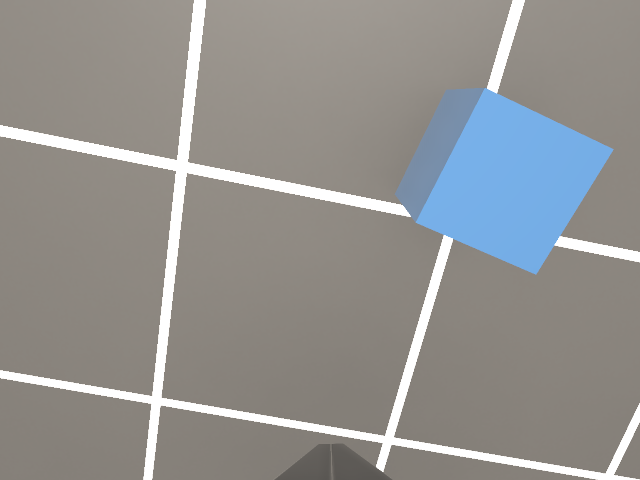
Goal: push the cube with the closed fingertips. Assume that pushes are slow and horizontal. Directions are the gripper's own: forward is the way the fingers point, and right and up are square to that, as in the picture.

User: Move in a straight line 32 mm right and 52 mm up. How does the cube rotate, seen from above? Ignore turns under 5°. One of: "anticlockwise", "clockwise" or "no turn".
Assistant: anticlockwise

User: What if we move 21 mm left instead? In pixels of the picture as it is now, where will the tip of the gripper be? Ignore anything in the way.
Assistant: [230, 452]
